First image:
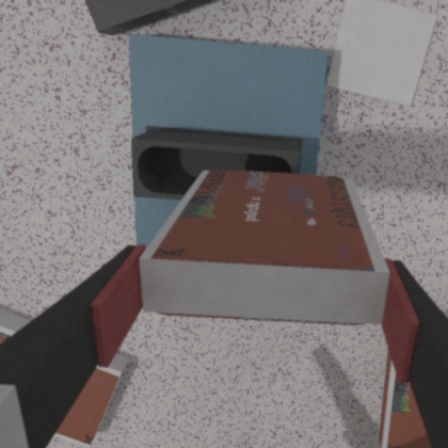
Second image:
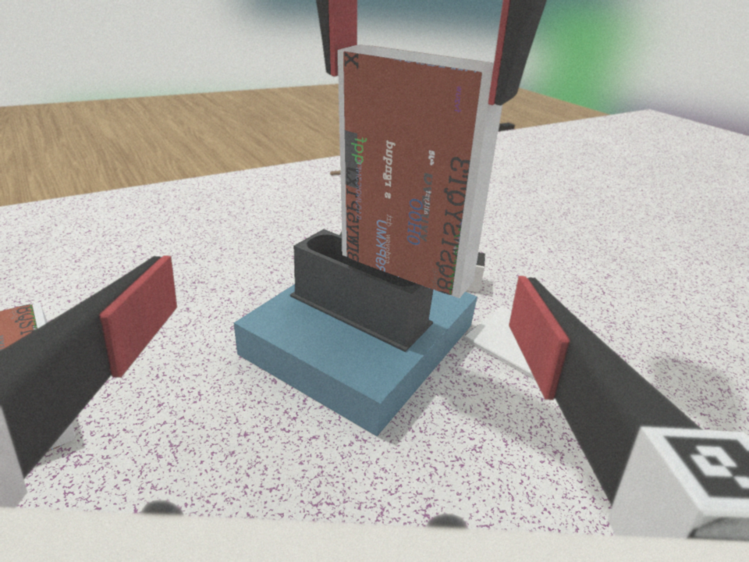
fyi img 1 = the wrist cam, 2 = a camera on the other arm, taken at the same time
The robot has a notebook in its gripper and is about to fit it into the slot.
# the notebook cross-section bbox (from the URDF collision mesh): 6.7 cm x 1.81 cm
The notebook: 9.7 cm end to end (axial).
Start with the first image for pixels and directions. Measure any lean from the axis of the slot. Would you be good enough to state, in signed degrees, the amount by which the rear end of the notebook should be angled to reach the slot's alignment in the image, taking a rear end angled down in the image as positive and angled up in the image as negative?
-3°

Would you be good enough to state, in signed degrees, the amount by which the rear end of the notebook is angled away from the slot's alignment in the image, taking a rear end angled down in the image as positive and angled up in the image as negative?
+3°

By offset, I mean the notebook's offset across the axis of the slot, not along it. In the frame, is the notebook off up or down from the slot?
down

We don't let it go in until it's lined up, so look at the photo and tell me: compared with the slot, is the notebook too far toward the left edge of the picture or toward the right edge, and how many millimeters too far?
Toward the right edge, 28 mm

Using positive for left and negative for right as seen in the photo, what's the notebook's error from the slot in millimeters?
-28 mm

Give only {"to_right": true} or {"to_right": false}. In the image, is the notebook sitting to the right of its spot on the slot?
{"to_right": true}
